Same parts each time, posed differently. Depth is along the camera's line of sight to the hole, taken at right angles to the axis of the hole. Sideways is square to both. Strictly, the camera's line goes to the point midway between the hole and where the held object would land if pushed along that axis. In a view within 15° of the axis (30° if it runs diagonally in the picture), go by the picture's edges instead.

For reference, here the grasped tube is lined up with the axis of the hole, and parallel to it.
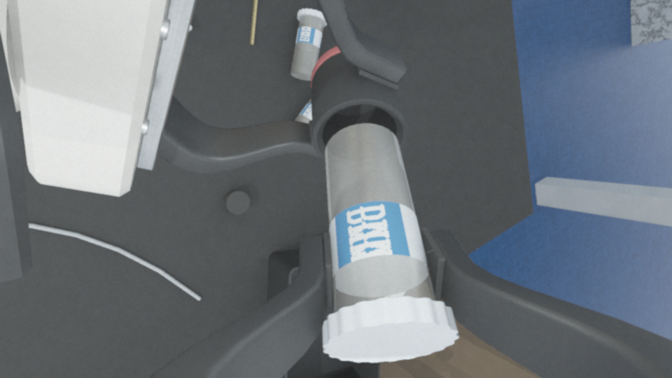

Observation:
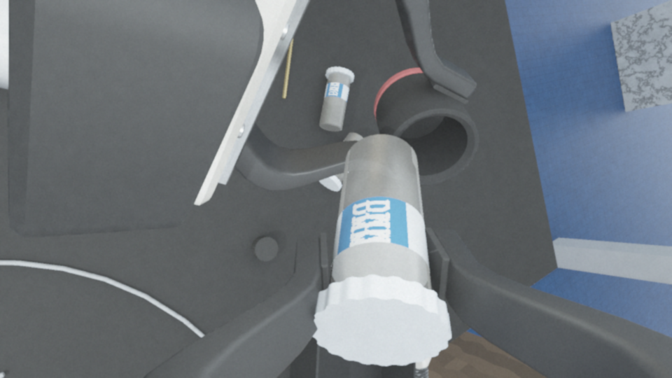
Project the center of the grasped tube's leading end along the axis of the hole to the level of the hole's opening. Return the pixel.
(379, 156)
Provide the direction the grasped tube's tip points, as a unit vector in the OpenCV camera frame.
[0.10, -0.66, 0.74]

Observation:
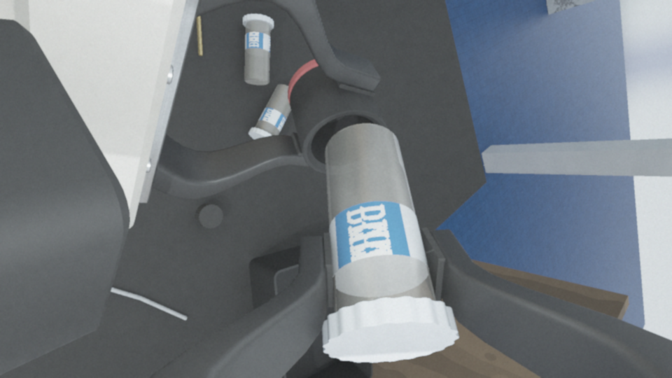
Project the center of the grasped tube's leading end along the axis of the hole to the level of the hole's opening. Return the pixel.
(352, 127)
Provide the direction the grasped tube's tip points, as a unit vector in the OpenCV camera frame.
[-0.06, -0.78, 0.62]

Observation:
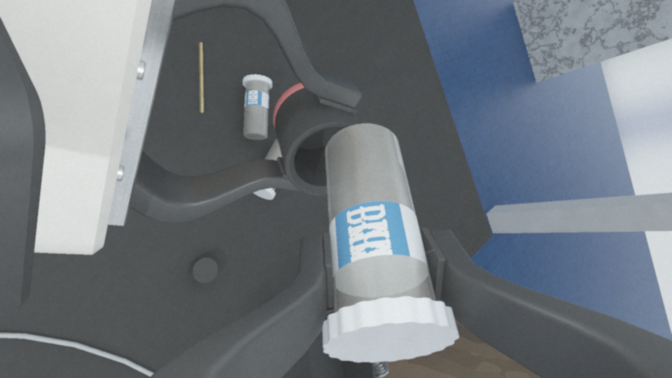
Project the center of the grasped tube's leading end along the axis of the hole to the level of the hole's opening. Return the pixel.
(354, 136)
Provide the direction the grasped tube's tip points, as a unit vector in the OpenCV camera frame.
[-0.06, -0.78, 0.62]

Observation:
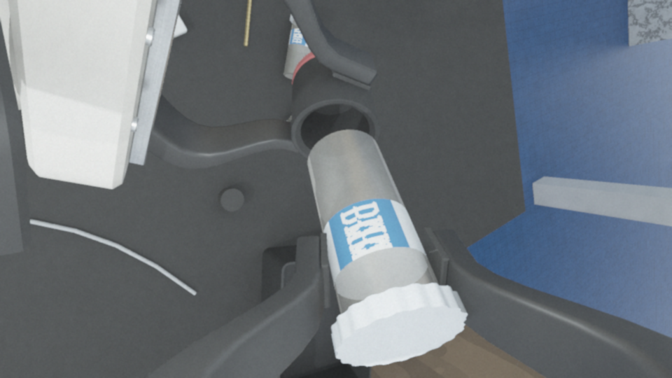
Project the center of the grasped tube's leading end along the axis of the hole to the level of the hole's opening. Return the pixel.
(340, 129)
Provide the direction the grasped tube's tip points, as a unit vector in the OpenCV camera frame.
[-0.20, -0.71, 0.67]

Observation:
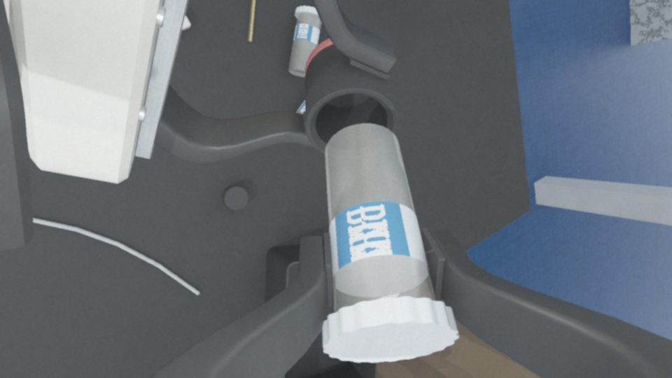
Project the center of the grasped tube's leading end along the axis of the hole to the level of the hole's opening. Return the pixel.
(358, 127)
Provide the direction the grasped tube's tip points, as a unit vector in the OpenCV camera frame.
[-0.06, -0.78, 0.62]

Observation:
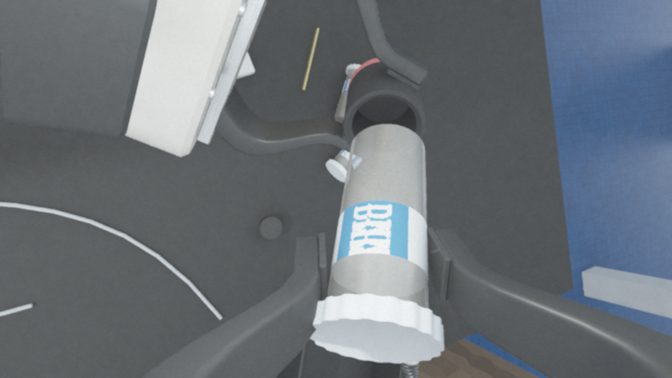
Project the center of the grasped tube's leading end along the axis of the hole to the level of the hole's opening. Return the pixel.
(385, 113)
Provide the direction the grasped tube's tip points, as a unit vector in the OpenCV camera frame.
[0.14, -0.77, 0.62]

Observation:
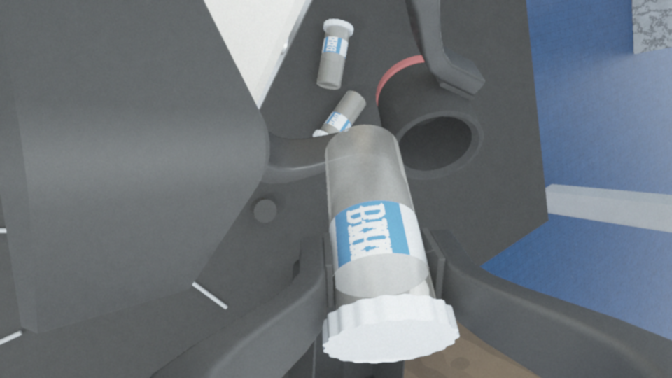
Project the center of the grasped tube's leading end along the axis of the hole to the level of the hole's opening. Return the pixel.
(360, 147)
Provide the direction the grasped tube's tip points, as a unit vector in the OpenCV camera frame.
[-0.06, -0.77, 0.64]
